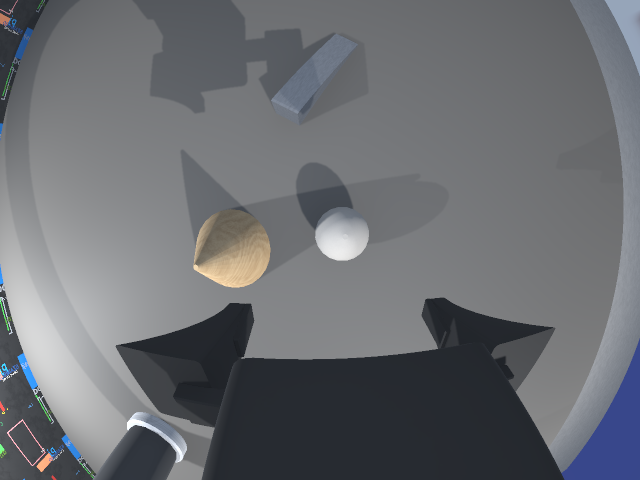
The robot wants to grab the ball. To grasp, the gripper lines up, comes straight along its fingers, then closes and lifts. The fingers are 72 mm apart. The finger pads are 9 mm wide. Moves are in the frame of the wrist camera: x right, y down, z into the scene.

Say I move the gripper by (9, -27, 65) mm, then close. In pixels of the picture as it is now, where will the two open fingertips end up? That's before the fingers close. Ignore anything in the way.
(291, 243) and (398, 242)

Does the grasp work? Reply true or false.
false
